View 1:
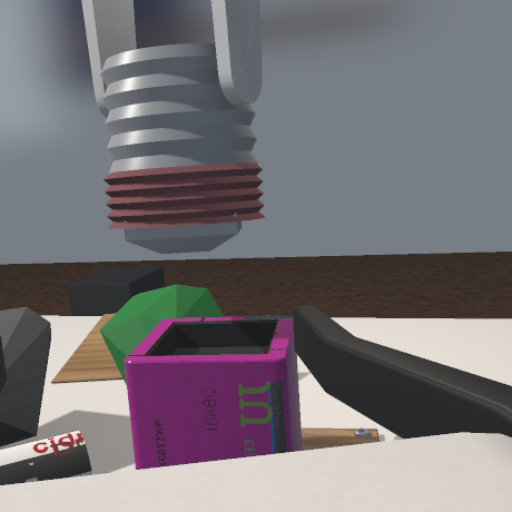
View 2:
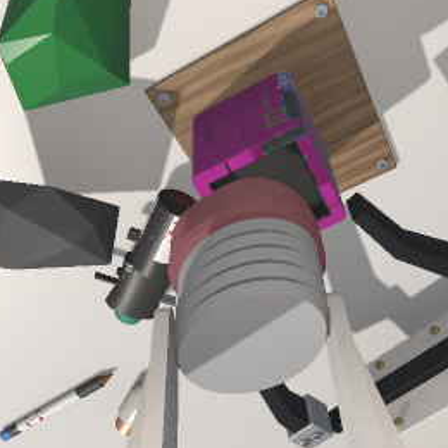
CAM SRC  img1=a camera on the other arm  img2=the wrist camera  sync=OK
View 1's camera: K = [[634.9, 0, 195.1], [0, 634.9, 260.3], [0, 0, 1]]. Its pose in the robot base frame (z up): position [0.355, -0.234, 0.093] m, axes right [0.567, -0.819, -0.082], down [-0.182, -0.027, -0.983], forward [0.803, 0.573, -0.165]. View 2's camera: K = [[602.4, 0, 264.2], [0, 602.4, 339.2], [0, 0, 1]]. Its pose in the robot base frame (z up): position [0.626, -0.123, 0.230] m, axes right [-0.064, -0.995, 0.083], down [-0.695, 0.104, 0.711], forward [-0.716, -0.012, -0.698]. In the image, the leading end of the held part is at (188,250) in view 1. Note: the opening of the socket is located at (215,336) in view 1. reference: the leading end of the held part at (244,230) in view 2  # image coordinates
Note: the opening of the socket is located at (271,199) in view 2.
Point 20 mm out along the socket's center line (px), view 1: (210,269)
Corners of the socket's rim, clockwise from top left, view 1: (174,322), (276,319), (265,353), (146,354)
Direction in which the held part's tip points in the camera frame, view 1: [0.07, 0.99, 0.10]
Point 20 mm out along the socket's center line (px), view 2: (277,232)
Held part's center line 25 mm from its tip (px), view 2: (247,274)
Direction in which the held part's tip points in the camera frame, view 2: [-0.06, -0.67, 0.74]
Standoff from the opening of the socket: 24.4 mm
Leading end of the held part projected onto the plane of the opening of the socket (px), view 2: (240,190)
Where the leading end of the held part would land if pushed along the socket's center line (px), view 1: (195,328)

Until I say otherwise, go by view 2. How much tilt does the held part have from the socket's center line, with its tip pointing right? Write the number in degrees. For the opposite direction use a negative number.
1

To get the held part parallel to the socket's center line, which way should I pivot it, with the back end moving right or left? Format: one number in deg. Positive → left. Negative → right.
-1

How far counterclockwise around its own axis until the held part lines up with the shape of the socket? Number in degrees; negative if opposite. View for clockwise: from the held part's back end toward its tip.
-6

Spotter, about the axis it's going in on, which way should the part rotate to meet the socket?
Clockwise

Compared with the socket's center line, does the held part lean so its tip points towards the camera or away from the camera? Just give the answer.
Away

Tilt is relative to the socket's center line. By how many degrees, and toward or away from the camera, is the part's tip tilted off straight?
3 degrees, away from the camera.

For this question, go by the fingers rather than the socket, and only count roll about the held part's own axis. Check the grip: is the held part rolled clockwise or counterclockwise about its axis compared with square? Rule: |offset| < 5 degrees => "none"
Counterclockwise

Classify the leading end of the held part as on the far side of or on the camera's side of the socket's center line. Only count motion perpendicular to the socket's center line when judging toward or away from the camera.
Camera's side

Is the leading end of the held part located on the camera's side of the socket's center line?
Yes
